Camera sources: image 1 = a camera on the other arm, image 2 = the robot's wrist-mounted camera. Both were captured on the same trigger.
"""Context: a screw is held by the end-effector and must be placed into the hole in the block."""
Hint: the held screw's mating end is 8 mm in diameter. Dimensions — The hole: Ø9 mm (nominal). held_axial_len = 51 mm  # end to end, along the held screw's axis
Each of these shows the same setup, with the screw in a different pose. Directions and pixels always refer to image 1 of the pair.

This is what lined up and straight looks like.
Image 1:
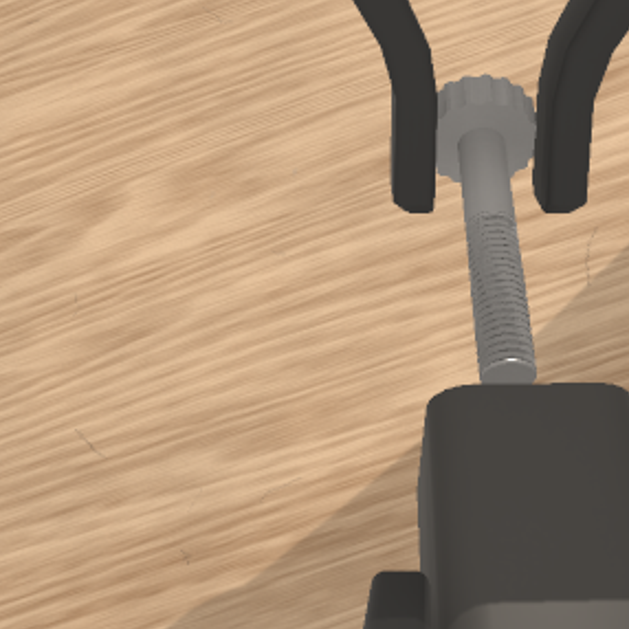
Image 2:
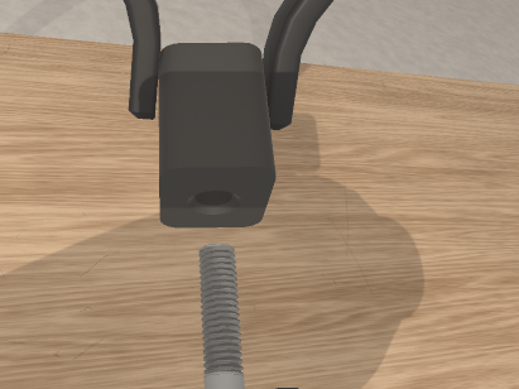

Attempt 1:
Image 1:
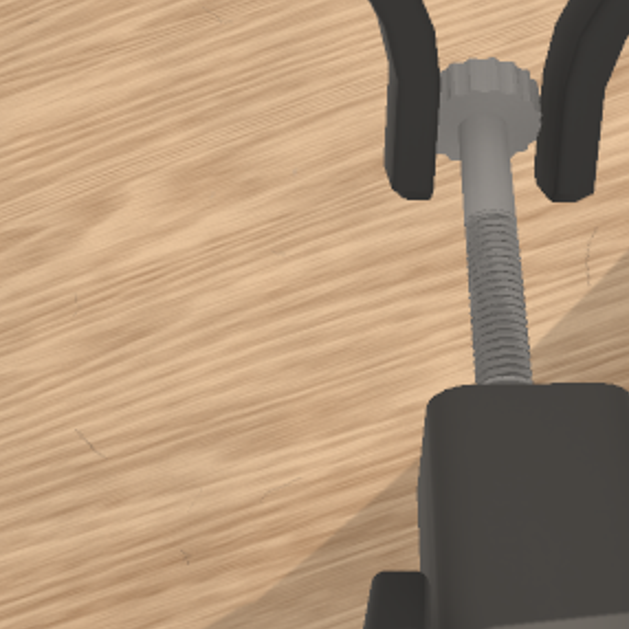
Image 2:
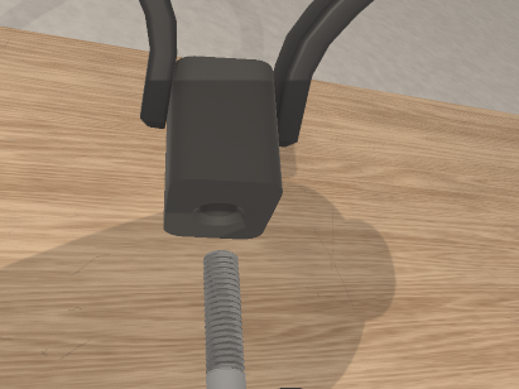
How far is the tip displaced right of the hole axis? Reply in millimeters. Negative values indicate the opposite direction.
-1
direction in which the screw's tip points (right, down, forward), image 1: [0.05, 0.81, -0.58]

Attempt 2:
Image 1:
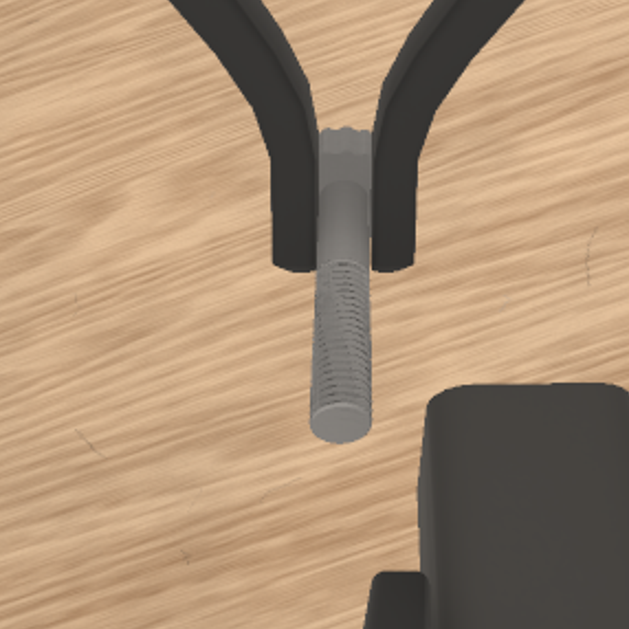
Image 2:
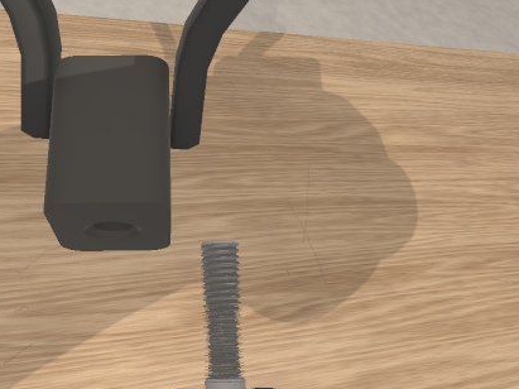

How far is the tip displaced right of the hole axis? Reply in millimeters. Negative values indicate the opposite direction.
-22
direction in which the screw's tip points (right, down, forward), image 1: [0.08, 0.61, -0.79]

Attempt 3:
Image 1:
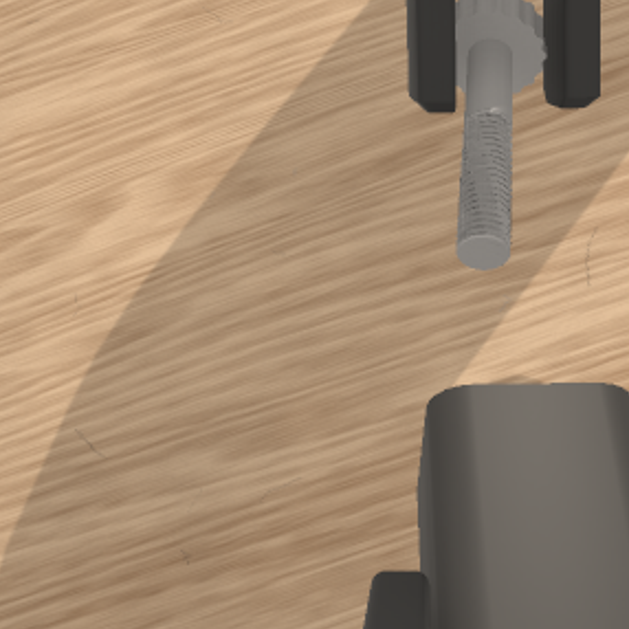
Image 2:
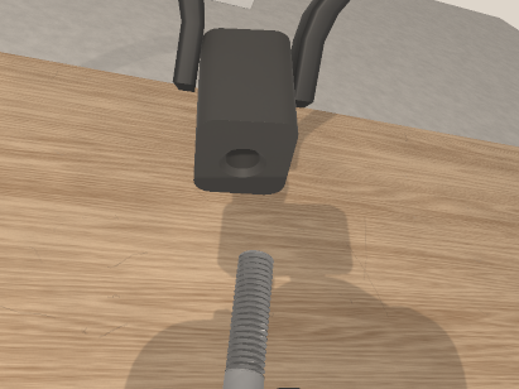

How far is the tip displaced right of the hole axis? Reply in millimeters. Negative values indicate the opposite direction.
-2
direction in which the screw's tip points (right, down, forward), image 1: [-0.05, 0.71, -0.70]
